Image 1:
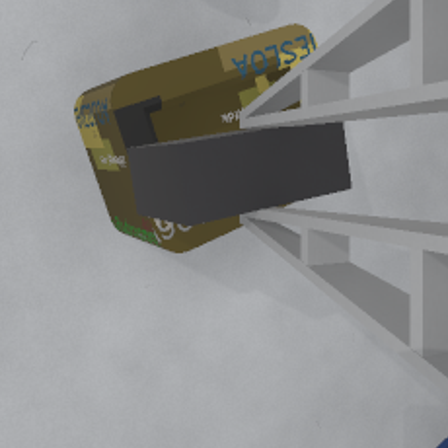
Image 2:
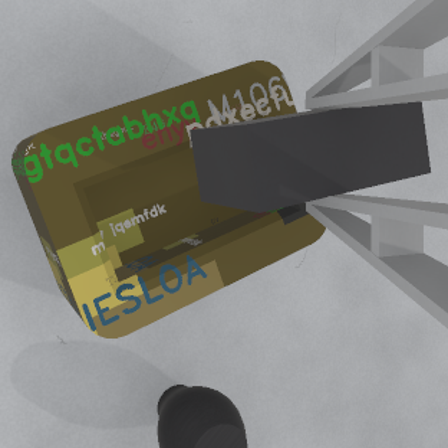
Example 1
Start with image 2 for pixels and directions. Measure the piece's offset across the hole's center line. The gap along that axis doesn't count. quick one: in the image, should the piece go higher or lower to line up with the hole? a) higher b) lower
b

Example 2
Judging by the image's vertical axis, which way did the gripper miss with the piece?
Up

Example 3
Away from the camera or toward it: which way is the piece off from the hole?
away

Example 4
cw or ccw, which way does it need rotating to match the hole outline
ccw

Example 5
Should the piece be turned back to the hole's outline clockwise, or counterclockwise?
counterclockwise

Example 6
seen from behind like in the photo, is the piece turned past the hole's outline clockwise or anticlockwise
clockwise

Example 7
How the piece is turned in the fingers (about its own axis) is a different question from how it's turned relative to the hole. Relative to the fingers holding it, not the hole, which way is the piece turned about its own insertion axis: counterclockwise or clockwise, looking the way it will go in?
Counterclockwise

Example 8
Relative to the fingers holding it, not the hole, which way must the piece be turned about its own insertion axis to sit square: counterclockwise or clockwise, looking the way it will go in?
Clockwise
